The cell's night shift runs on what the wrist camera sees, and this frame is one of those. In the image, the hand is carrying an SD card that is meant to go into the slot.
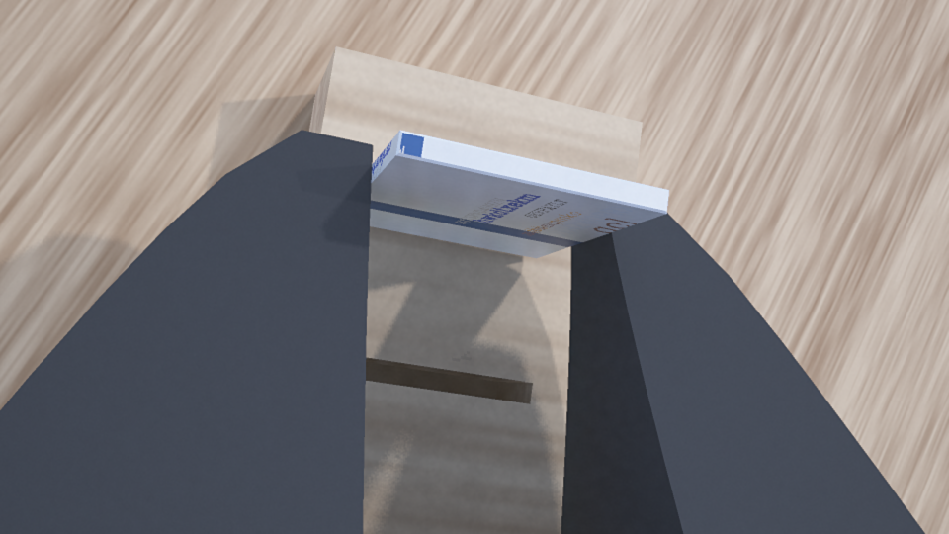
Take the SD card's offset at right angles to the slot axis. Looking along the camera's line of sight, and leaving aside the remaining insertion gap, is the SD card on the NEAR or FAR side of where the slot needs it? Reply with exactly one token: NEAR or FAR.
FAR
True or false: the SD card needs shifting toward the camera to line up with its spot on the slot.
True
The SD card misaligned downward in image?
No
